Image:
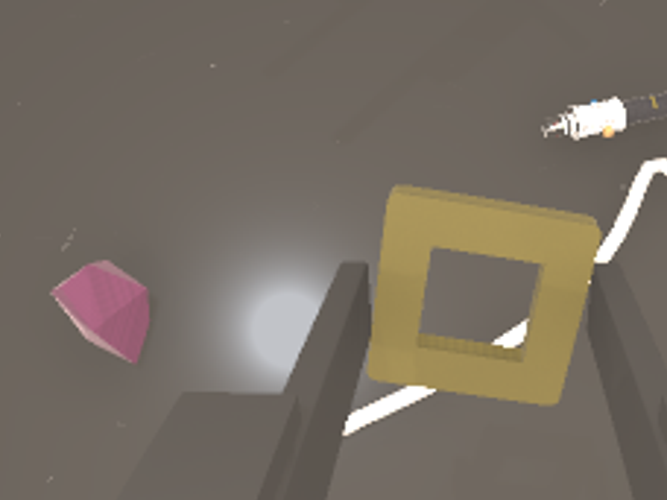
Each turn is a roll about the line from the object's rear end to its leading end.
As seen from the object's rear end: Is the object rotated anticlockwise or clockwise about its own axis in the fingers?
Clockwise

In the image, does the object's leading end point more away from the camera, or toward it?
Away
